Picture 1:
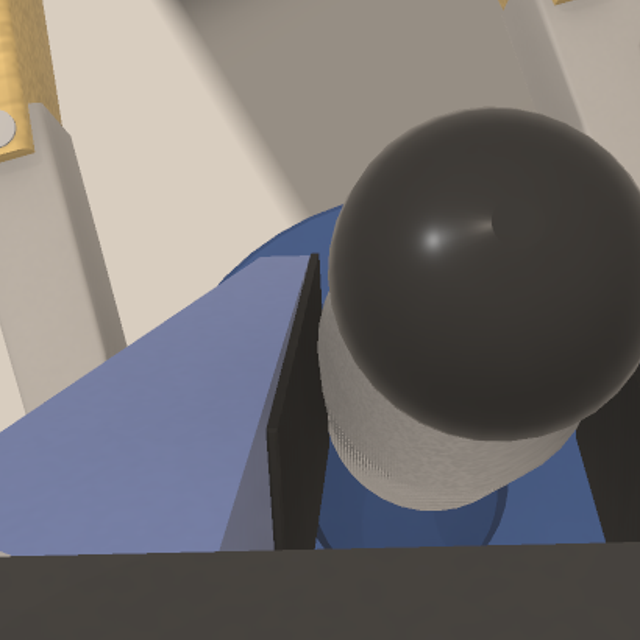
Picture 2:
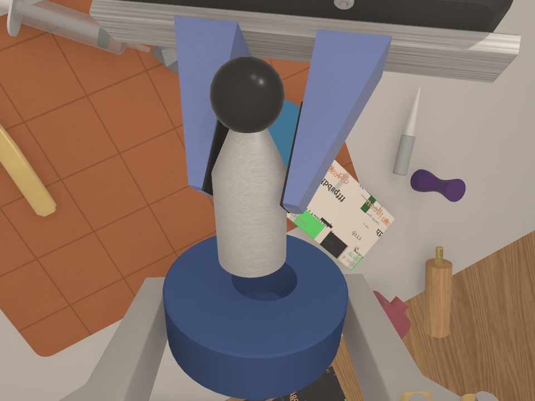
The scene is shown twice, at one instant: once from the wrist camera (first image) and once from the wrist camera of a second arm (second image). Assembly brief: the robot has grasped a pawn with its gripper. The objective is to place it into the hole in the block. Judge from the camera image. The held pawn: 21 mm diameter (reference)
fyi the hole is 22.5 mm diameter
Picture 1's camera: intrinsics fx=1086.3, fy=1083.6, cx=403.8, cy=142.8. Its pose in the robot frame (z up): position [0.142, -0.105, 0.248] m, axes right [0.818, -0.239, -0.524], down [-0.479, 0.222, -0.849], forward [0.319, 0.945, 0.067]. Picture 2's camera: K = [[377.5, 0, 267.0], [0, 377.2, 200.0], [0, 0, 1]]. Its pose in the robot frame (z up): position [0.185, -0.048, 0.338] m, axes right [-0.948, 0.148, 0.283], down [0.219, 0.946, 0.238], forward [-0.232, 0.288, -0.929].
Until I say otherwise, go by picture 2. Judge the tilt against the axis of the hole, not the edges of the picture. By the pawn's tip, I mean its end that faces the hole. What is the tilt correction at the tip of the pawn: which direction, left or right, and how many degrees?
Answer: Left, 3.2°

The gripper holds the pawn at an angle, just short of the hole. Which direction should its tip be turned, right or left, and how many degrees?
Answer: Left, 3.2 degrees

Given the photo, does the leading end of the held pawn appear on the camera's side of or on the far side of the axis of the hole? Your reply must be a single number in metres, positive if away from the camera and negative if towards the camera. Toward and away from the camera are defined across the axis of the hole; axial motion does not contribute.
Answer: -0.005

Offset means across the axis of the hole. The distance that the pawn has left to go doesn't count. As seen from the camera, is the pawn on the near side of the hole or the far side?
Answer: near

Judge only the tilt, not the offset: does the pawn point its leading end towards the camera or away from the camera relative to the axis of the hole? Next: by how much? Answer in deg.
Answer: Towards, 1.0°
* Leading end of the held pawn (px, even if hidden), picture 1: [430, 400]
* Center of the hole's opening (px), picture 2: [264, 277]
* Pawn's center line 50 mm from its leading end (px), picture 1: [495, 269]
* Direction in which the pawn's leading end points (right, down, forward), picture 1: [-0.05, 0.37, 0.93]
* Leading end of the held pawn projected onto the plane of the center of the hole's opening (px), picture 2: [251, 287]
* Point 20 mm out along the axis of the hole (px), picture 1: [402, 457]
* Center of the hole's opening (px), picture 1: [404, 475]
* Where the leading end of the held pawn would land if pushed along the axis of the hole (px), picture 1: [428, 417]
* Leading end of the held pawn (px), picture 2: [252, 257]

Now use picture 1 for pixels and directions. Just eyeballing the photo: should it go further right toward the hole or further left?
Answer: It should go further left.

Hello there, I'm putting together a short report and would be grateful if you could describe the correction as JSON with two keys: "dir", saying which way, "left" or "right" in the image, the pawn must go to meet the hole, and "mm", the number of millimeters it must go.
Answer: {"dir": "left", "mm": 3}
